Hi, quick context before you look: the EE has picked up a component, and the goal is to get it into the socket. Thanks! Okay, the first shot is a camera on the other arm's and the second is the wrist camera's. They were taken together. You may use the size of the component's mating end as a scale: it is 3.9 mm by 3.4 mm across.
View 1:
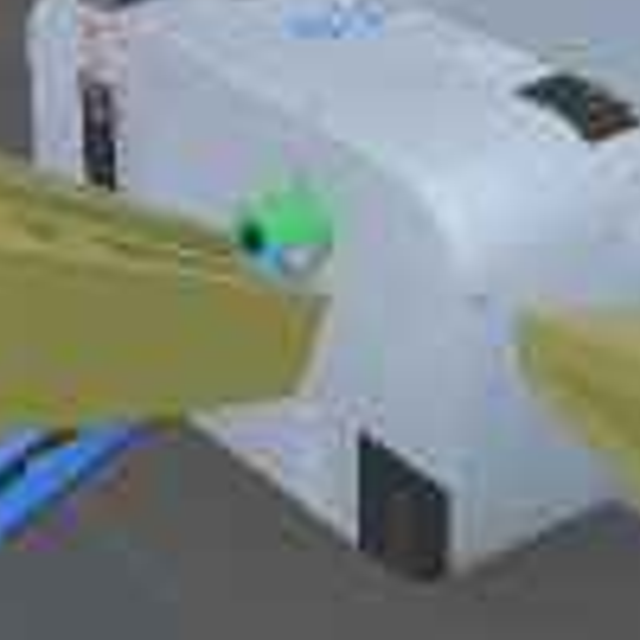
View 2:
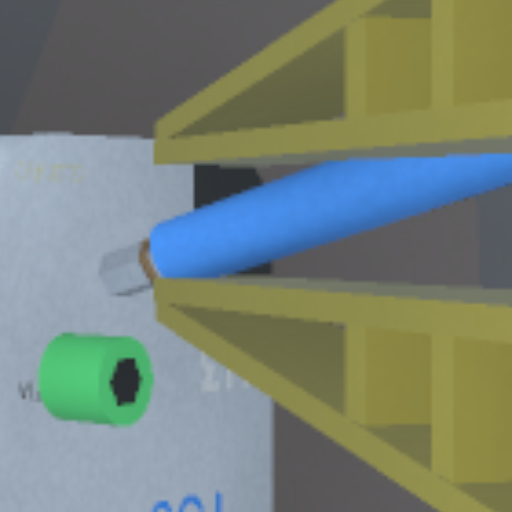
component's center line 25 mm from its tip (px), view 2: (401, 177)
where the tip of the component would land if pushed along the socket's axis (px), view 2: (102, 276)
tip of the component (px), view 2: (112, 276)
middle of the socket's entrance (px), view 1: (254, 244)

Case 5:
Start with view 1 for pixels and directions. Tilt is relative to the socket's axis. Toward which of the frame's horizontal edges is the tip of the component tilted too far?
Toward the top edge

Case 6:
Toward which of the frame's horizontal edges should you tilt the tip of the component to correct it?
Toward the bottom edge
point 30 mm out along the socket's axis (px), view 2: (491, 414)

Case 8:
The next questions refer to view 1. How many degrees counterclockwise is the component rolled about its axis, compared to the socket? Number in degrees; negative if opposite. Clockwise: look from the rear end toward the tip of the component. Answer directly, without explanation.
-5
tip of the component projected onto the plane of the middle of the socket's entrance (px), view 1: (314, 252)
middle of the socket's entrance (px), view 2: (126, 381)
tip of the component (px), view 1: (305, 255)
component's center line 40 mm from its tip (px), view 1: (14, 480)
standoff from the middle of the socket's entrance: 1.1 mm

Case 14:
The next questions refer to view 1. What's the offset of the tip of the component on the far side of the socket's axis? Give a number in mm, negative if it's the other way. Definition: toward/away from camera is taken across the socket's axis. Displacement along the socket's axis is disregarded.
-8.9

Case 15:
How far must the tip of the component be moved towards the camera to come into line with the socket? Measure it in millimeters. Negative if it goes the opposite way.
-8.9

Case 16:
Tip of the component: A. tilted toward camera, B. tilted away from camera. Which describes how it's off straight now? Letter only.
B

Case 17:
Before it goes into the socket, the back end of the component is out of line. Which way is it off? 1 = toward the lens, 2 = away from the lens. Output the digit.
1

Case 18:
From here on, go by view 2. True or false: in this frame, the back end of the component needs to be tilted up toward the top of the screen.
False

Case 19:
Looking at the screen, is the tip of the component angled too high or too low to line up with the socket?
Too low

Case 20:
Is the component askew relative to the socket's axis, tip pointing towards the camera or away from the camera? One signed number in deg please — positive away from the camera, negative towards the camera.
0
